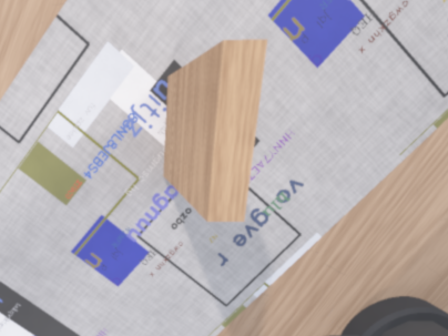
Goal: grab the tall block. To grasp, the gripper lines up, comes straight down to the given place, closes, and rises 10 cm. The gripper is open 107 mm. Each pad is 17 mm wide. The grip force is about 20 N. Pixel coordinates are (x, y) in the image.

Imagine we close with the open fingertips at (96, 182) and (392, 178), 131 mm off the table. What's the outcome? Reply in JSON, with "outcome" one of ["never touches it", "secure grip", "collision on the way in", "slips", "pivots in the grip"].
{"outcome": "never touches it"}
